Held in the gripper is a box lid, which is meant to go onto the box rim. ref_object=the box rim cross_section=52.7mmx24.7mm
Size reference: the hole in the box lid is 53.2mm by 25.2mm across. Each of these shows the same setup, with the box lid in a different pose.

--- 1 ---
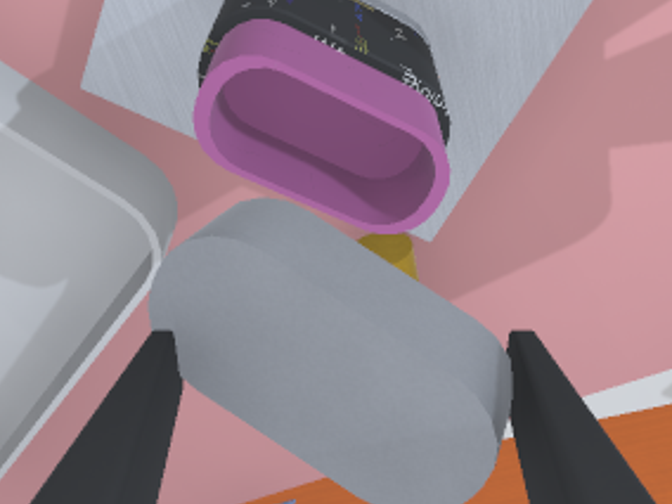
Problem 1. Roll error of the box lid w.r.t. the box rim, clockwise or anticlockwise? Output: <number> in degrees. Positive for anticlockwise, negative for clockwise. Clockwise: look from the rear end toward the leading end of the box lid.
1

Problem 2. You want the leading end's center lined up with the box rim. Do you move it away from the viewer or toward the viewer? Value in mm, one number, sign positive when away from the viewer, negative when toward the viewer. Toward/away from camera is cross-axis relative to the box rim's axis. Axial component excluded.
-14

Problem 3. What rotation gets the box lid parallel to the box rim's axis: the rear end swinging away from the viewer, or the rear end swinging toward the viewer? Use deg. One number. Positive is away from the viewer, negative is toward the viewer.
8

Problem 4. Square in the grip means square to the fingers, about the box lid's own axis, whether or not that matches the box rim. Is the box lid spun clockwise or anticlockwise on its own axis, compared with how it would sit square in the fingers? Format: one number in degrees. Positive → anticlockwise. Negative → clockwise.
-27
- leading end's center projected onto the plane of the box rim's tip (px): (349,212)
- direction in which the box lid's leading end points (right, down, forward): [0.34, -0.47, 0.81]

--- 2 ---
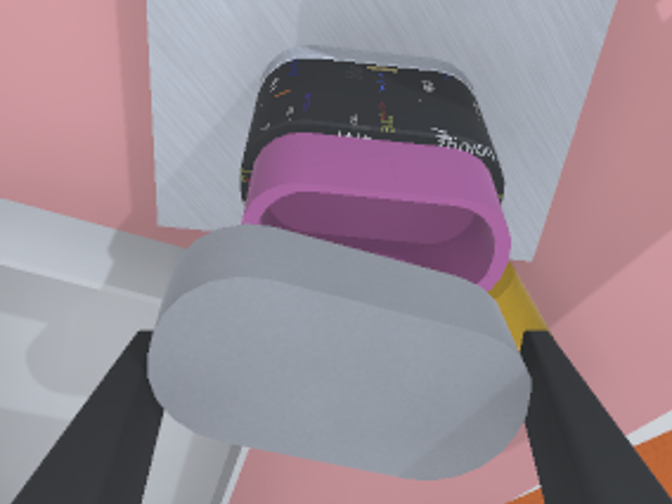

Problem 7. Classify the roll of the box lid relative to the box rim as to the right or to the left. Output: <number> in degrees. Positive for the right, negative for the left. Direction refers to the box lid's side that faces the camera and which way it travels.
12

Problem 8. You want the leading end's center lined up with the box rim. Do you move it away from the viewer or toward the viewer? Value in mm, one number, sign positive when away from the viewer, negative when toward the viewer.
1

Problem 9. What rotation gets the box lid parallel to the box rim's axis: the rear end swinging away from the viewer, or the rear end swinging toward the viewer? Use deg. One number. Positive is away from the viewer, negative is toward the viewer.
5

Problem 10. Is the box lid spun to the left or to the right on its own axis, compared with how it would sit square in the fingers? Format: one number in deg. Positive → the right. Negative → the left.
18
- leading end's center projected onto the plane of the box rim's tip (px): (340,246)
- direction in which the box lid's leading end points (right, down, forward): [-0.06, -0.55, 0.84]

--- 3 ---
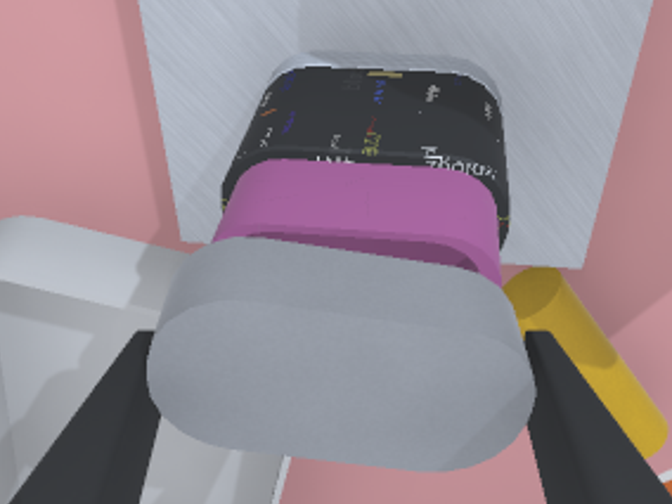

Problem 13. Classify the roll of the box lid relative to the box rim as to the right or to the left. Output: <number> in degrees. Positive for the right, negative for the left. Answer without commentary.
10

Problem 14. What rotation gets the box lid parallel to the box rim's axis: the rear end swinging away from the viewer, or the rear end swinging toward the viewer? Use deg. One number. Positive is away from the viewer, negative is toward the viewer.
4

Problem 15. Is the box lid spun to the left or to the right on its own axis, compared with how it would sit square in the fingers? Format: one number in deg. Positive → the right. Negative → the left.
10
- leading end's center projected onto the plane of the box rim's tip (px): (349,287)
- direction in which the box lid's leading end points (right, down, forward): [0.00, -0.62, 0.78]

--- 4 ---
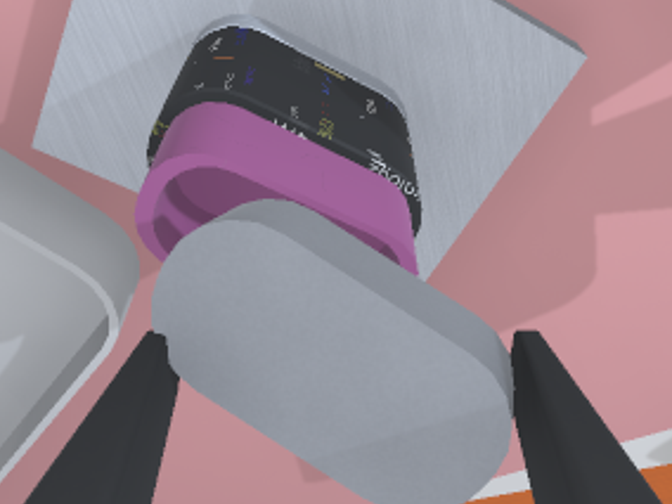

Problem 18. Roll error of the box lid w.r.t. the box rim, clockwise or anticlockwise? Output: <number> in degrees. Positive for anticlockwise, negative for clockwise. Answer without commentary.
0

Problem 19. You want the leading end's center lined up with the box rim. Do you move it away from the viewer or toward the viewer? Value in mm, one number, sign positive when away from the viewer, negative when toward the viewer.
-5

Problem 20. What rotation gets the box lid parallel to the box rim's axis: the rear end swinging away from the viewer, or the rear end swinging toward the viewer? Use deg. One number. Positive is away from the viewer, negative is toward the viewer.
17

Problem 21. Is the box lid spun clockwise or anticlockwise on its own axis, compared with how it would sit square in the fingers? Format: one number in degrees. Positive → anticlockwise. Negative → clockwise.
-30
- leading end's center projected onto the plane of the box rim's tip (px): (349,280)
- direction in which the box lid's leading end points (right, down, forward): [0.23, -0.34, 0.91]

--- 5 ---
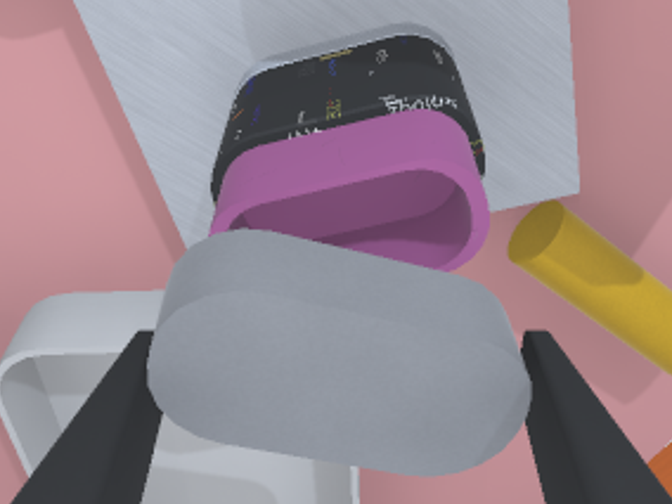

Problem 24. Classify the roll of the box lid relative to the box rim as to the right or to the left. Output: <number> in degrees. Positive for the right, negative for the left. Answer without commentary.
31

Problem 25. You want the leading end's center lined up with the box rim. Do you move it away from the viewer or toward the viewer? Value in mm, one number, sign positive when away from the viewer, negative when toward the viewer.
-4

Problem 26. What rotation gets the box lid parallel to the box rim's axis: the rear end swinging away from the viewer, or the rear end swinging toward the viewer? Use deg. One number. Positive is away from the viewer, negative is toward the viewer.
0

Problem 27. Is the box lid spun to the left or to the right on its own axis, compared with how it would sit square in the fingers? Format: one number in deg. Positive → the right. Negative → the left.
17
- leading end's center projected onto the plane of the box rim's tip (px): (340,257)
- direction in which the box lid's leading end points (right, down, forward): [-0.04, -0.61, 0.79]

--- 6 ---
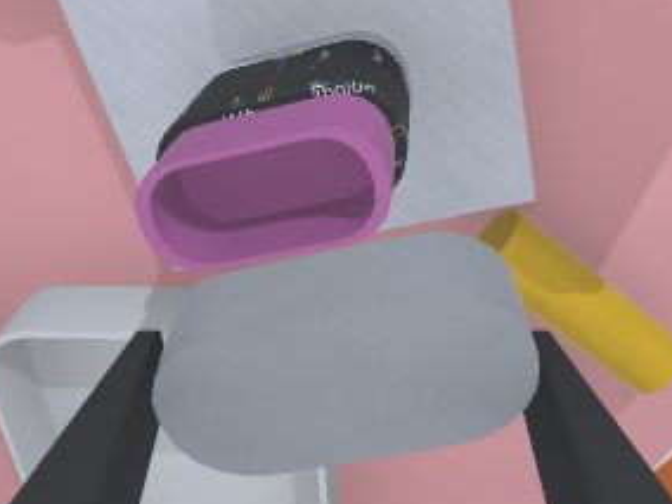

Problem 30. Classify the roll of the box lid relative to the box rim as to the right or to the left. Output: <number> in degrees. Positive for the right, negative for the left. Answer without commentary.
1

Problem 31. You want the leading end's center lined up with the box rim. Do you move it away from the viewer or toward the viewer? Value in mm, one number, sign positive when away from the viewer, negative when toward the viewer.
-1

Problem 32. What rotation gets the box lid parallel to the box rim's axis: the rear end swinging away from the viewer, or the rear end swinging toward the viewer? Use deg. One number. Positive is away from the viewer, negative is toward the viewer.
-3

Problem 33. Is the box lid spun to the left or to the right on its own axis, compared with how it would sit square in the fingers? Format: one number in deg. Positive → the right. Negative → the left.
-14
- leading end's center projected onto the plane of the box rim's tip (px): (357,238)
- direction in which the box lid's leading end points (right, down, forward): [0.00, -0.62, 0.78]

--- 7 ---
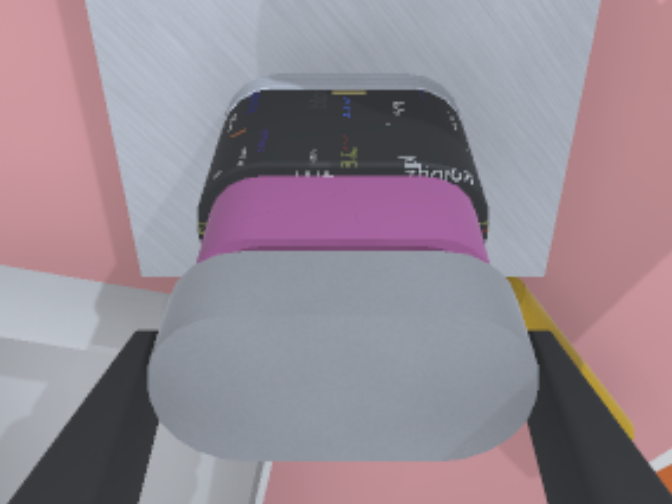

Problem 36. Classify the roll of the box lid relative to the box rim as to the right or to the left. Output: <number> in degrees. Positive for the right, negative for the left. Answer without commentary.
0

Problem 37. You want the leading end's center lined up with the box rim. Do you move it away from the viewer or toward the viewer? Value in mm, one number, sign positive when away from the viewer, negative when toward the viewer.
0

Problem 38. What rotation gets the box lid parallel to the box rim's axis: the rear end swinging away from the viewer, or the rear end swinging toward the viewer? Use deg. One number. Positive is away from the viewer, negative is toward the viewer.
0

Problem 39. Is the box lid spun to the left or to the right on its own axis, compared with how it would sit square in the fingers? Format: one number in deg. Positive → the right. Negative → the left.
0
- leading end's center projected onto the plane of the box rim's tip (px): (342,298)
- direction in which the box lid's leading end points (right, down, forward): [0.00, -0.62, 0.78]

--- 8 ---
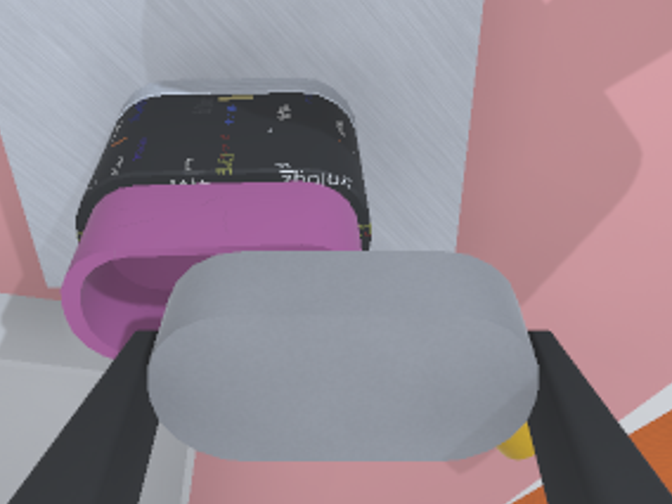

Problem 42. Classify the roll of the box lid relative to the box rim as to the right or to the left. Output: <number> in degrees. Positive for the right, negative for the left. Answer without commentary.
0

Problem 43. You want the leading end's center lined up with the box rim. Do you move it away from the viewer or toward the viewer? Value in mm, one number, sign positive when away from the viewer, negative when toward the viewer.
2

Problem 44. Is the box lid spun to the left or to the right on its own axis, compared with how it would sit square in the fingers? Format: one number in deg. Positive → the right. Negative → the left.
0
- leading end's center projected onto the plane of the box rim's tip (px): (340,299)
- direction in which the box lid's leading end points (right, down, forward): [0.00, -0.62, 0.78]
